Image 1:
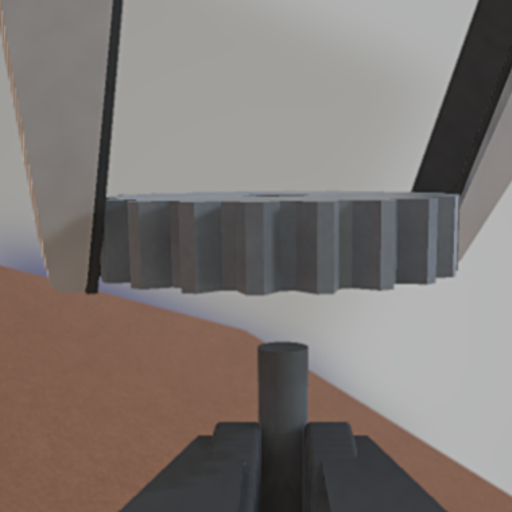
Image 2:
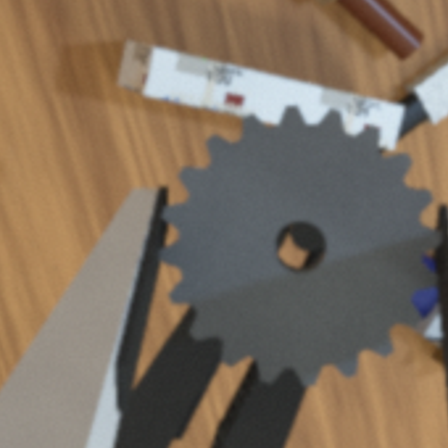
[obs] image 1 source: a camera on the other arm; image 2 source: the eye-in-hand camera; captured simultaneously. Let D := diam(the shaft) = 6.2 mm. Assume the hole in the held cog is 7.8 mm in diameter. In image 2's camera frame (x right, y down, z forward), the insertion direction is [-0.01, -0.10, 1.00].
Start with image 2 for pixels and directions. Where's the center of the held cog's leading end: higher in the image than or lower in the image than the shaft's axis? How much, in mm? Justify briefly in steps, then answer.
Leading end at (300, 242), shaft at (308, 233)
Gap along the axis ≈ 9.6 mm
Pushed straight on, it lands at (300, 238)
Its miss has a component of 5.0 px toward the bottom of the picture
Scale that way ≈ 6.05 px/mm
Offset = 5.0 / 6.05 = 0.8 mm
=> 0.8 mm lower
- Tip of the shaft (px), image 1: (282, 346)
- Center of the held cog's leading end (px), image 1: (276, 269)
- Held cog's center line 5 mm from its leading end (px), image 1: (275, 226)
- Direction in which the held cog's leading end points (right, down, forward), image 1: [0.01, 0.98, 0.18]
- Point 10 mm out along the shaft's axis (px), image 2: (309, 237)
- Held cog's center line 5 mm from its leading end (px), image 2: (300, 245)
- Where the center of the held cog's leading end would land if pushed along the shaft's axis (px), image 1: (276, 349)
